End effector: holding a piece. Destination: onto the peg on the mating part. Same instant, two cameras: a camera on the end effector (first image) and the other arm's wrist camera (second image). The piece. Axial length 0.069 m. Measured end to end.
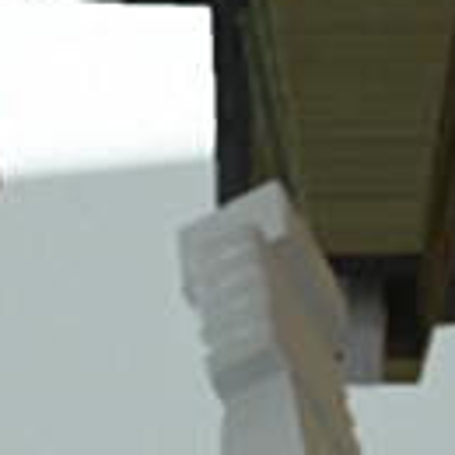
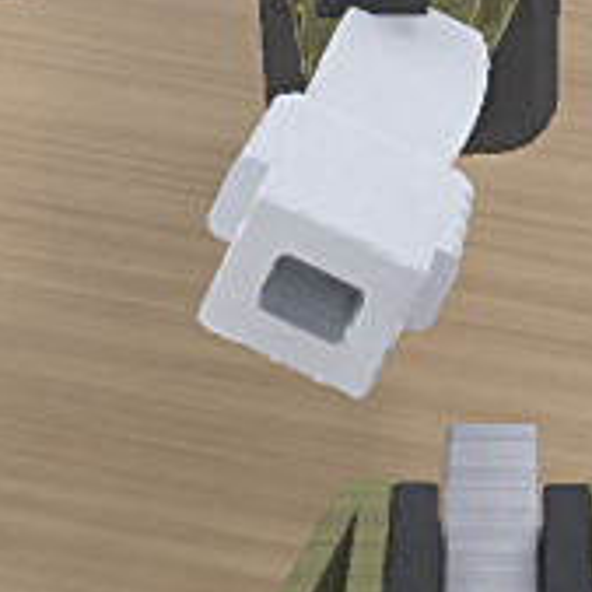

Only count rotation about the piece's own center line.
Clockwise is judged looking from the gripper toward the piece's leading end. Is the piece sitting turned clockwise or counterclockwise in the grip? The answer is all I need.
Counterclockwise
